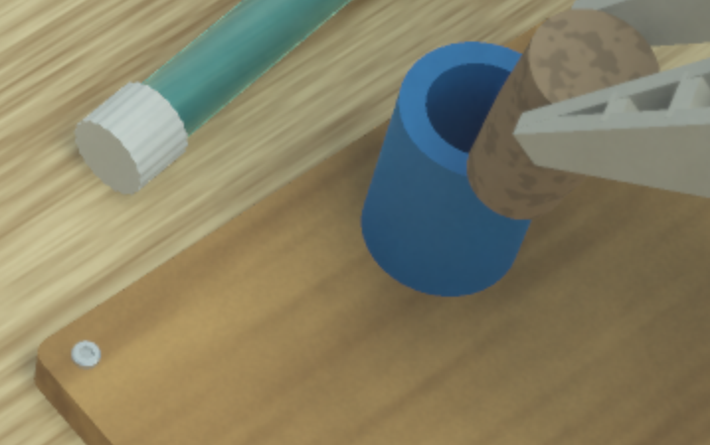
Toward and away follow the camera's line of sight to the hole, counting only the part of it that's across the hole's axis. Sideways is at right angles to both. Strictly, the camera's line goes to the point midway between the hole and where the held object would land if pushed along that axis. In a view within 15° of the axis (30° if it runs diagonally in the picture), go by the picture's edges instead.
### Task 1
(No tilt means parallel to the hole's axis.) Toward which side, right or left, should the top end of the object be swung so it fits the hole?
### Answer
left
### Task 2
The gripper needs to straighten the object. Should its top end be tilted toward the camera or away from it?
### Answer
away
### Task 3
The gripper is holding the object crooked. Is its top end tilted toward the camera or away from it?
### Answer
toward
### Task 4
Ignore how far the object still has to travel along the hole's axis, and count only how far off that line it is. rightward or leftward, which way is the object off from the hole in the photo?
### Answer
rightward
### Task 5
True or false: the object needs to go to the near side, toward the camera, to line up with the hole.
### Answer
False
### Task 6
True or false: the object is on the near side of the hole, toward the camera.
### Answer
True
